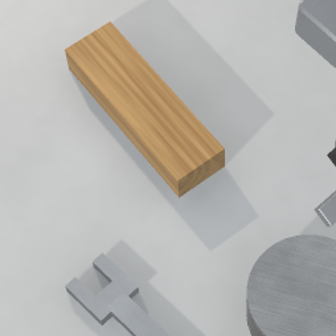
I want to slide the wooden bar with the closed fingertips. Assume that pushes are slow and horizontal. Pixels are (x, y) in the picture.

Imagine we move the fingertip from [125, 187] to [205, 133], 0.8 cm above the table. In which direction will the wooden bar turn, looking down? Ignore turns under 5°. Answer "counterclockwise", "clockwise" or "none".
counterclockwise

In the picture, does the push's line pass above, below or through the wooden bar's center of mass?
Below it

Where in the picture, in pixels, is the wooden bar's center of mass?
[143, 107]

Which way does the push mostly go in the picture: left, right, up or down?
right
